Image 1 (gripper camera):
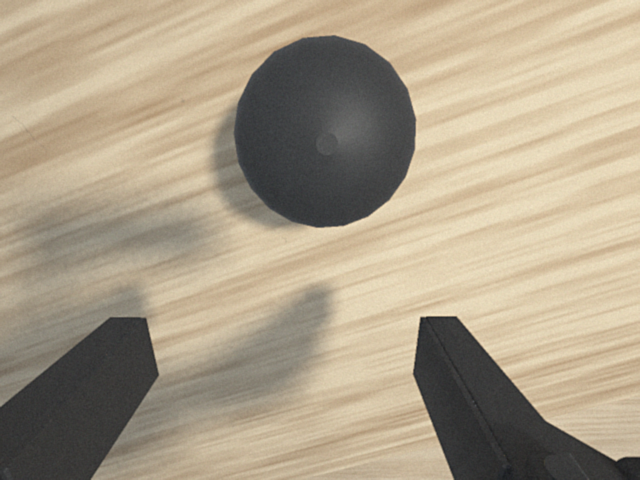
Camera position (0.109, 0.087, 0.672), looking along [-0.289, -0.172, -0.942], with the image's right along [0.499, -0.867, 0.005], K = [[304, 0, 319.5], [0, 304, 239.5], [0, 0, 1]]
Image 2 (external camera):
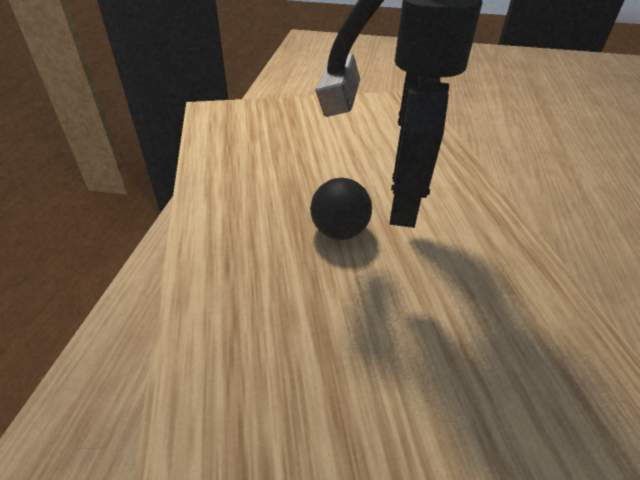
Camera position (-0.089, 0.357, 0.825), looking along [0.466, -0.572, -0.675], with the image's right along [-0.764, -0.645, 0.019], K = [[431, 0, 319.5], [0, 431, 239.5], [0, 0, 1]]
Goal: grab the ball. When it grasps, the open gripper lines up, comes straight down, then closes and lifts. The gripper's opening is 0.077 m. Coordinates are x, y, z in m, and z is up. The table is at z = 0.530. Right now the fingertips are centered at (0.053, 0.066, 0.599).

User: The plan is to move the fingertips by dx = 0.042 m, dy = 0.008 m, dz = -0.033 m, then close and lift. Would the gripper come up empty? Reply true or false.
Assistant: false
